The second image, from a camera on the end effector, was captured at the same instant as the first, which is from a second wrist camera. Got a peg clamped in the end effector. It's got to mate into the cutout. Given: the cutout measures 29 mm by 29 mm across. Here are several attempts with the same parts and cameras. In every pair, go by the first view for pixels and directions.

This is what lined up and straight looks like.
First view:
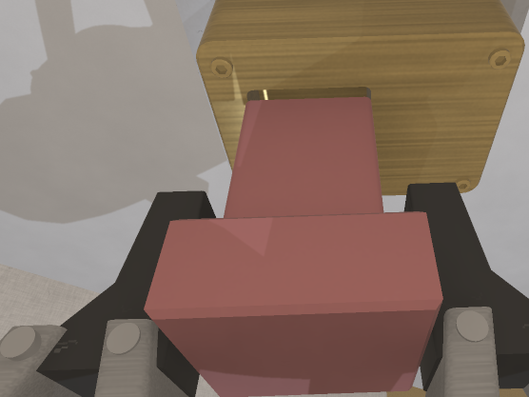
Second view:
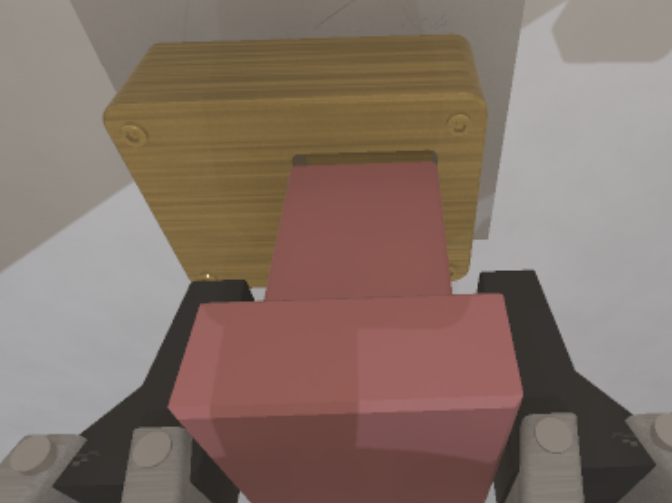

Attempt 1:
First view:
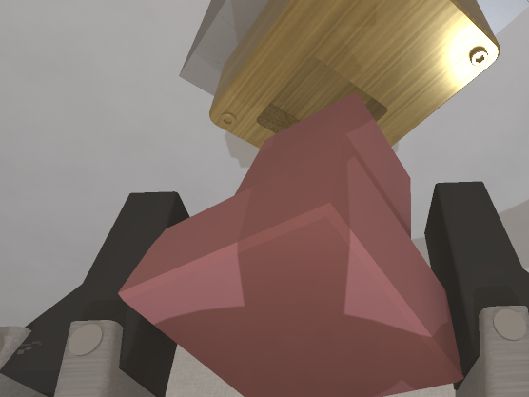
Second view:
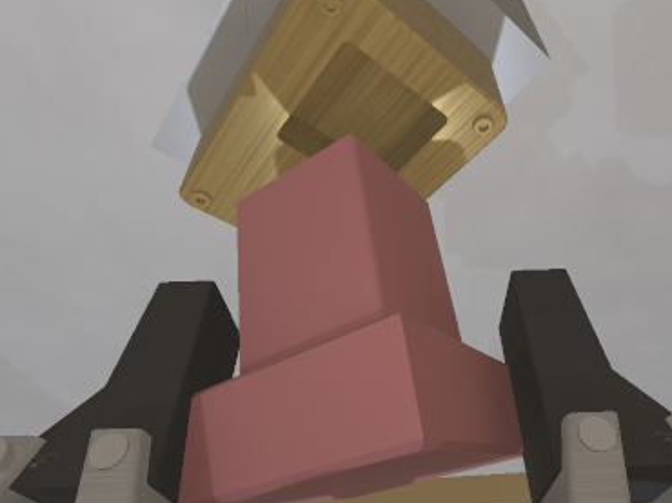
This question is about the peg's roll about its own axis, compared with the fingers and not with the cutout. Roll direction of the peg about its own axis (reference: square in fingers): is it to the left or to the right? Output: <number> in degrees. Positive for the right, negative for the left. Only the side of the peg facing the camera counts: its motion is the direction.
-31
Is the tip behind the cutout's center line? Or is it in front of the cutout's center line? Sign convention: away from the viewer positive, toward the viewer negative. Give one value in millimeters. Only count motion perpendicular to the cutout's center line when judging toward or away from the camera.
-3
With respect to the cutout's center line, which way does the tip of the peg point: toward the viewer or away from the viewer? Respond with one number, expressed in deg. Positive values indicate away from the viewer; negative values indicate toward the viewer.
12
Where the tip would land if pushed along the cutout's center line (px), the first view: (336, 107)

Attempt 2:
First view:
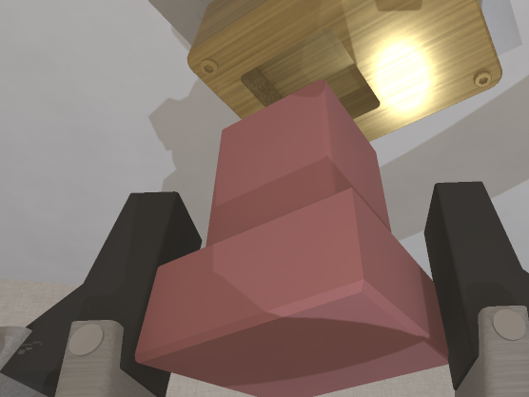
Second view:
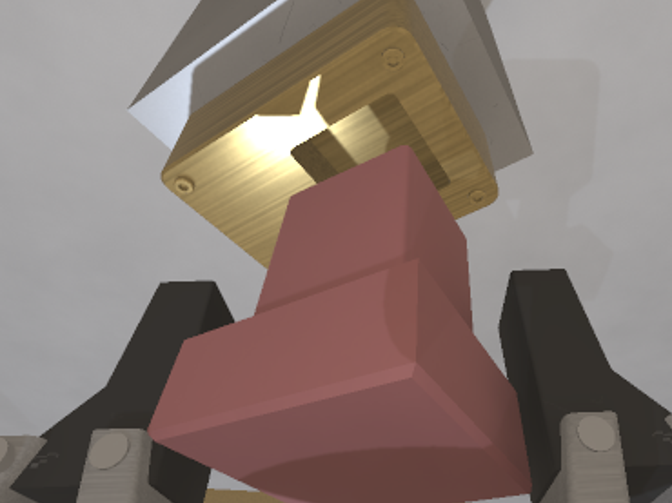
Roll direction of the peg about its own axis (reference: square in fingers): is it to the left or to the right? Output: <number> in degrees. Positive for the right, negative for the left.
-27
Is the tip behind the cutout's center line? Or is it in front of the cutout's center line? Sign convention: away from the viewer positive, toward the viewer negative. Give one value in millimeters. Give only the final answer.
1
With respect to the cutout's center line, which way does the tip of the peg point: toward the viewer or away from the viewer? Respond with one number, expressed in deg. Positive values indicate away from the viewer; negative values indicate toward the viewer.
-1
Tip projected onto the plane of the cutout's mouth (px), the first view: (305, 94)

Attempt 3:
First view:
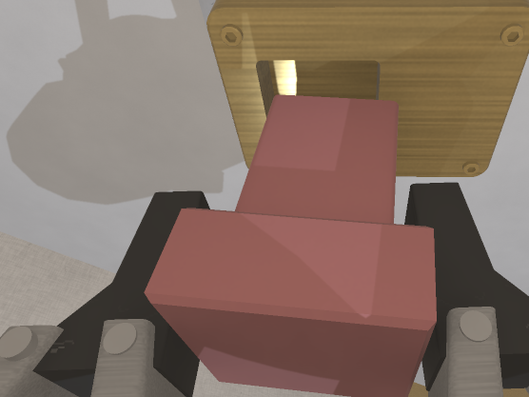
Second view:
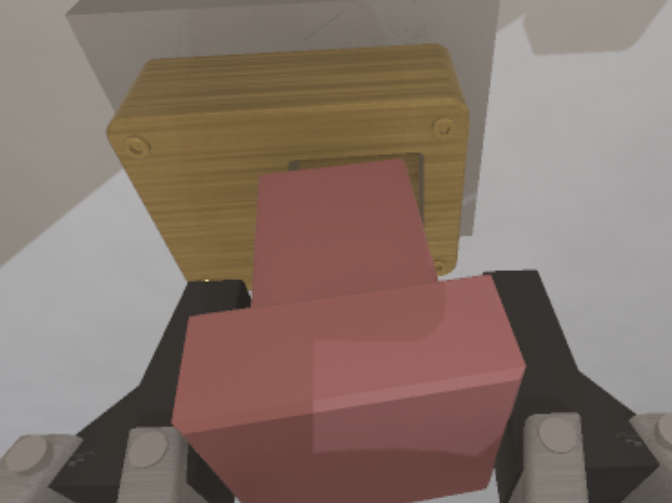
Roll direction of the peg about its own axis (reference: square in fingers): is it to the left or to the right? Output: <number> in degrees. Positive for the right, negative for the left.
0
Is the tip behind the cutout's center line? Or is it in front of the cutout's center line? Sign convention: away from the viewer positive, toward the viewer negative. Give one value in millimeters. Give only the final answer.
3
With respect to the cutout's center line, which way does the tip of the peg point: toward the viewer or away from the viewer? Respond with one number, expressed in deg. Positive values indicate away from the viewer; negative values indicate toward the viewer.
-1
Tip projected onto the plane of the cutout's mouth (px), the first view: (338, 121)

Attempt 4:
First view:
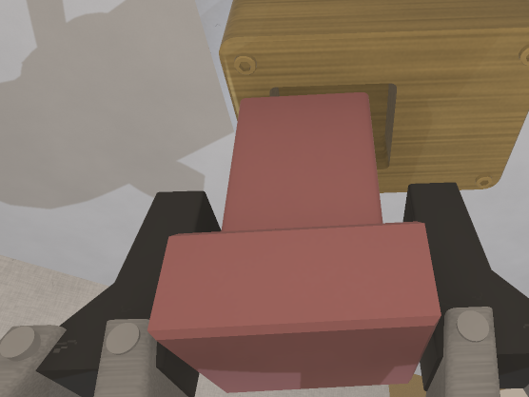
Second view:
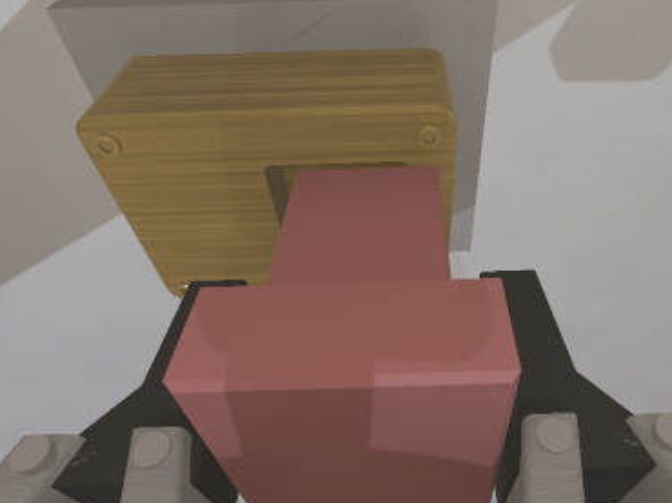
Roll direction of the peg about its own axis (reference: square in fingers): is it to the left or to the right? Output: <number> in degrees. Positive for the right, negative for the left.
-1
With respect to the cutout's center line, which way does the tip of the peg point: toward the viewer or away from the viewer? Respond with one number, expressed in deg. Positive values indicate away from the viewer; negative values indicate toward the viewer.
-3
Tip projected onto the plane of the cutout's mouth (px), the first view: (310, 133)
